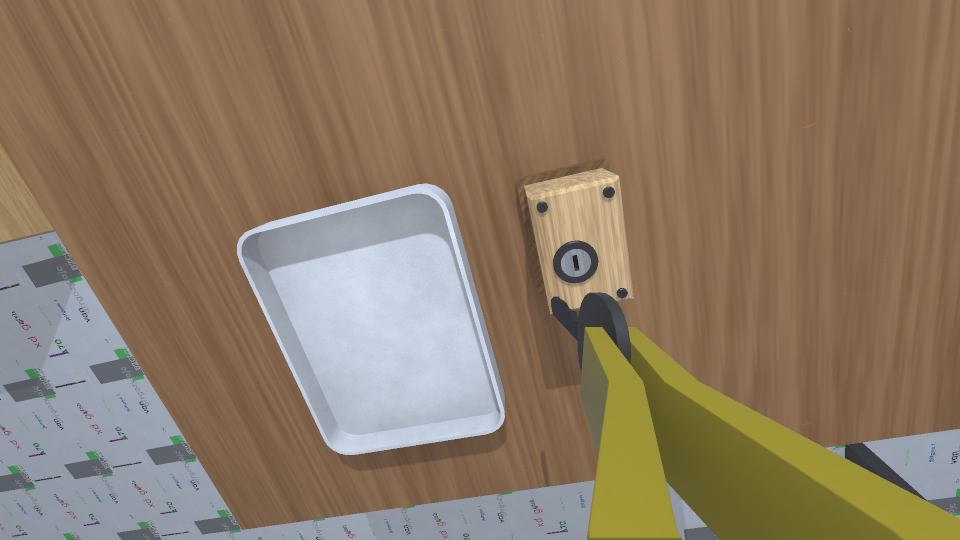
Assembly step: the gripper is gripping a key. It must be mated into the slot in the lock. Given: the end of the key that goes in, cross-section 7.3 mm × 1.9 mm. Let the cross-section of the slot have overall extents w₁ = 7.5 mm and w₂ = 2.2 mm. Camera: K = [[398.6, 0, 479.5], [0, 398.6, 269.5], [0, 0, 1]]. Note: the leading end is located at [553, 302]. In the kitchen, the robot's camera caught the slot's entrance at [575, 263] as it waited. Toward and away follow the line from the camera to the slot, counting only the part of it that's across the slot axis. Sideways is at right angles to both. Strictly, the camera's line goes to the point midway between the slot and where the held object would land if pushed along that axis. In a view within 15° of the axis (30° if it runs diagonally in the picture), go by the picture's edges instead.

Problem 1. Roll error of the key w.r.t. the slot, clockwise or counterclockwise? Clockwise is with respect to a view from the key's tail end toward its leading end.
clockwise

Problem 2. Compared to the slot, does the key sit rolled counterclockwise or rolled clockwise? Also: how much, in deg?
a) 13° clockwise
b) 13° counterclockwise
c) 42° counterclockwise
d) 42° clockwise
a

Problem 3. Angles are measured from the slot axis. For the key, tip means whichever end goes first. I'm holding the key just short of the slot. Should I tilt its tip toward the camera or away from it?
Toward the camera.

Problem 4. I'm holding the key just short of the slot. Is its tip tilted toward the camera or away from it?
Away from the camera.

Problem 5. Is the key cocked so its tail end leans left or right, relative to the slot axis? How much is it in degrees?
12° right

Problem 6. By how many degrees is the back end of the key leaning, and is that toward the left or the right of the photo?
12°, toward the right.
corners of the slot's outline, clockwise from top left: [572, 255], [576, 254], [579, 270], [574, 271]
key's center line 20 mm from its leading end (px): [570, 318]
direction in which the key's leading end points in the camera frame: [-0.08, -0.17, 0.98]
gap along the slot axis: 38.0 mm
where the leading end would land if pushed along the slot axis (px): [544, 267]
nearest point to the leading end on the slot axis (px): [593, 297]
